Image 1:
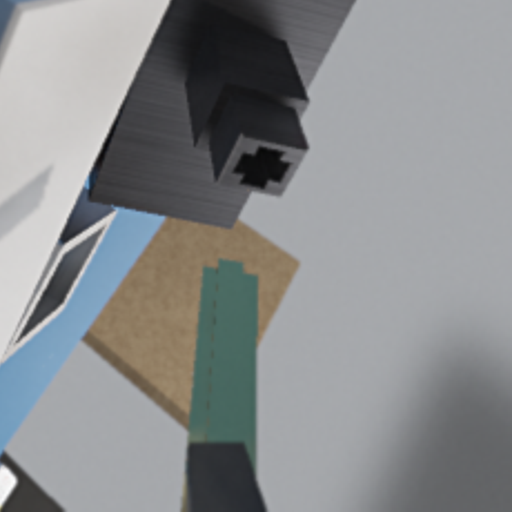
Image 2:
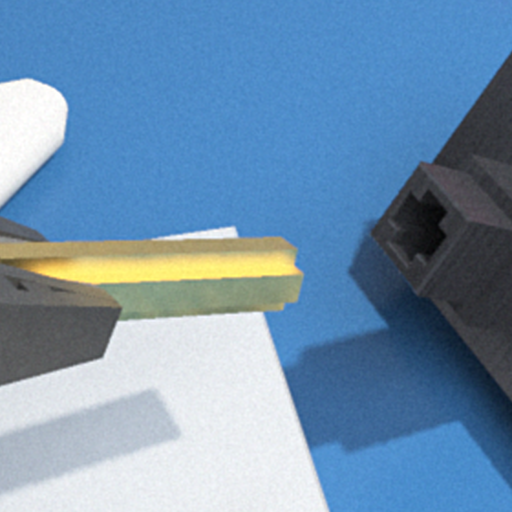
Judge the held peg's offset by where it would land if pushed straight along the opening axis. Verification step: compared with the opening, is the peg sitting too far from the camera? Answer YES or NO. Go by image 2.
YES
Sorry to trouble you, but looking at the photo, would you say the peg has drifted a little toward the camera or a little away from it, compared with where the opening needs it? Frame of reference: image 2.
away
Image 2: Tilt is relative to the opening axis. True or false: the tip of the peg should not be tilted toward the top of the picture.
True
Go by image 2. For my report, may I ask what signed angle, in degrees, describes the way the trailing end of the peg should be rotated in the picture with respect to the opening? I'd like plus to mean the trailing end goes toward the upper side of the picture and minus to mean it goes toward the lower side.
+10°
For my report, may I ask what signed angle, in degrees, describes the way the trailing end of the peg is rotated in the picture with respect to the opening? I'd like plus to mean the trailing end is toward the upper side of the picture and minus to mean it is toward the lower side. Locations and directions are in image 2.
-10°
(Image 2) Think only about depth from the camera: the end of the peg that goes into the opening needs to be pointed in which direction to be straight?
Away from the camera
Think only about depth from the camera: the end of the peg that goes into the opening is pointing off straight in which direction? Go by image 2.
Toward the camera
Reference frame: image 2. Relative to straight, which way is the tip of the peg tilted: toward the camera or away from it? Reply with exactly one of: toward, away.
toward
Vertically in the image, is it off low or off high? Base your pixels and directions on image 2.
Low
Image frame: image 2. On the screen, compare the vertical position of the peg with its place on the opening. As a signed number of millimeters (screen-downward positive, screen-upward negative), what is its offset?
+8.5 mm
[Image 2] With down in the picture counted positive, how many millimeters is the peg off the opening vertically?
8.5 mm
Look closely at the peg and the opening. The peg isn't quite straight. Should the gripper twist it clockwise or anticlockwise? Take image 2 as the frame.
clockwise
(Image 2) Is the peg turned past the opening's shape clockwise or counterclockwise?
counterclockwise
